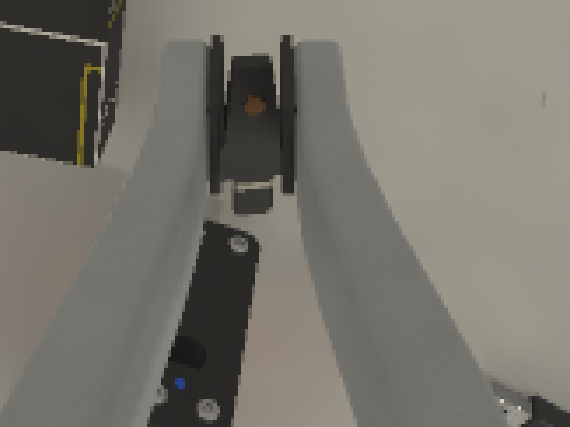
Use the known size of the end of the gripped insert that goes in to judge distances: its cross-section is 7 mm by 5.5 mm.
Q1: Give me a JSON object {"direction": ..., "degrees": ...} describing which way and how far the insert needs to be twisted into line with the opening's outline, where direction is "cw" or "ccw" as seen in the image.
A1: {"direction": "cw", "degrees": 15.7}

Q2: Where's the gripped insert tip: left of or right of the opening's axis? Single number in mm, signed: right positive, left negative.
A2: 1.1

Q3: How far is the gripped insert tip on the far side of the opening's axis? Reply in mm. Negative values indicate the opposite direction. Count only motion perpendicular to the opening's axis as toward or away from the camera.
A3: 0.8

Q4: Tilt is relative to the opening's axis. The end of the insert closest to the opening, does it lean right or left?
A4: It leans right.

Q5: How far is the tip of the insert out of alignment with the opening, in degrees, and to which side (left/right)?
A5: 16.2 degrees, right

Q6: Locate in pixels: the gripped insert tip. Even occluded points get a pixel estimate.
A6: (252, 206)

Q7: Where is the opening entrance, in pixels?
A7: (186, 353)

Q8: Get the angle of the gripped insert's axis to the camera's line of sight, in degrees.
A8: 46.0°

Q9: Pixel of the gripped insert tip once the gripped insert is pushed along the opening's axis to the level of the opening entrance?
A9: (193, 352)

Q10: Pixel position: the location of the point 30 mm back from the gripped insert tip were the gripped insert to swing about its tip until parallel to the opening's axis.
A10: (304, 75)

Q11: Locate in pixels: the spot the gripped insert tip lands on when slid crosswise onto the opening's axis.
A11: (245, 206)
